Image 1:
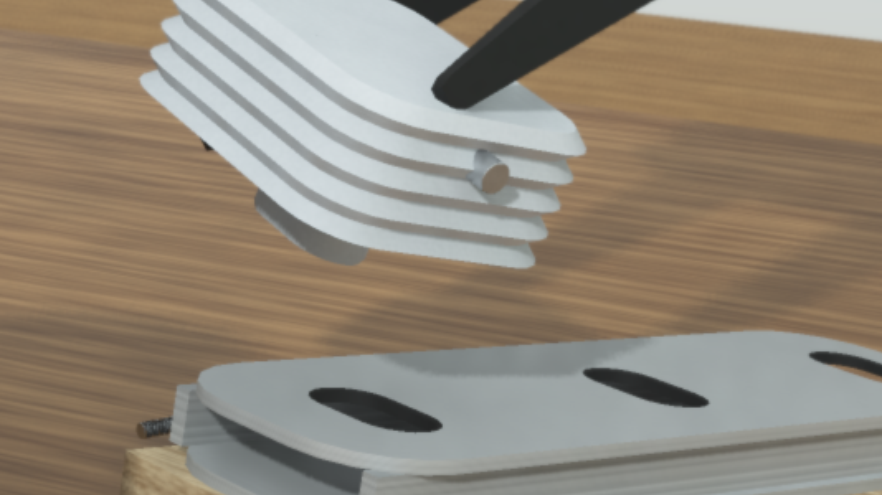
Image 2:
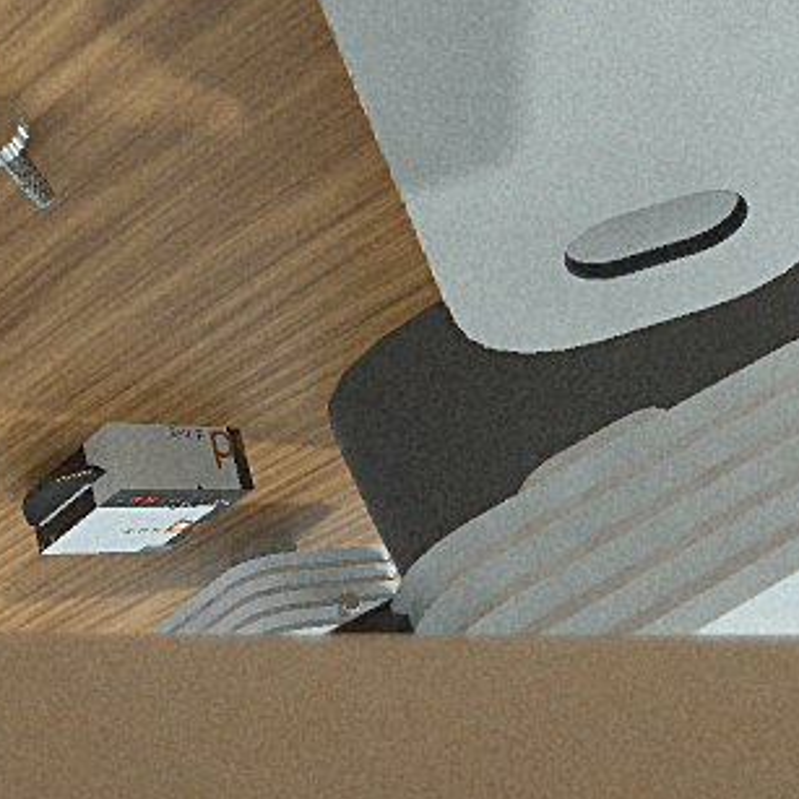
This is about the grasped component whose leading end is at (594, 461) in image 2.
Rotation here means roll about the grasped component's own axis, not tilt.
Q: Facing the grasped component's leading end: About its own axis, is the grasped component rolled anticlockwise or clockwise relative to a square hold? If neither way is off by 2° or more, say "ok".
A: clockwise
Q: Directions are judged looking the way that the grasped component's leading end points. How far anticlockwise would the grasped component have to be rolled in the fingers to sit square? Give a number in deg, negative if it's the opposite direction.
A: -3
